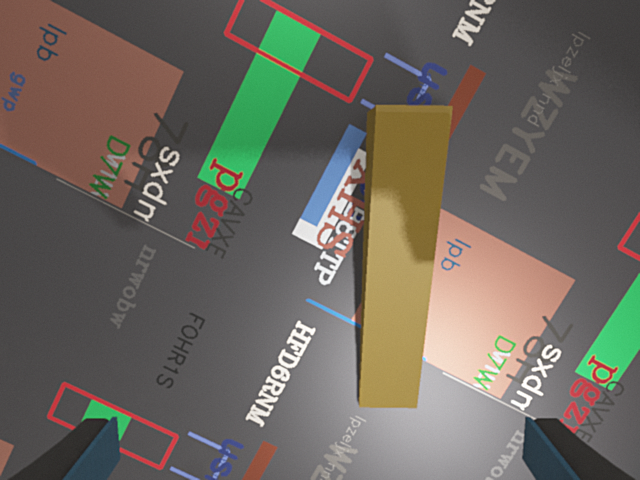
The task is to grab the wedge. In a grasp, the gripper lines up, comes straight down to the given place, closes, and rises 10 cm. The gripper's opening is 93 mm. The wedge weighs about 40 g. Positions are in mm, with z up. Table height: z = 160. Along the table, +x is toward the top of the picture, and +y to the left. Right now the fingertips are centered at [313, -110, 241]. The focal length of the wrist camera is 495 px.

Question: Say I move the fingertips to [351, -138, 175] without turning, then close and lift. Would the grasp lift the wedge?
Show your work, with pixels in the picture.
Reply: Open fingertips: [266, 228] and [534, 228]
Their height above the table: 15 mm
Way in: clear.
The fingers overlap it by 7 mm from their tips.
Width at the pads: 22 mm
Once gripped, the pads press on it head-on.
Weight: about 40 g
Center of mass: [398, 230], 1 mm horizontally from the middle of where it's gripped
The pads can hold that.
Answer: Yes.
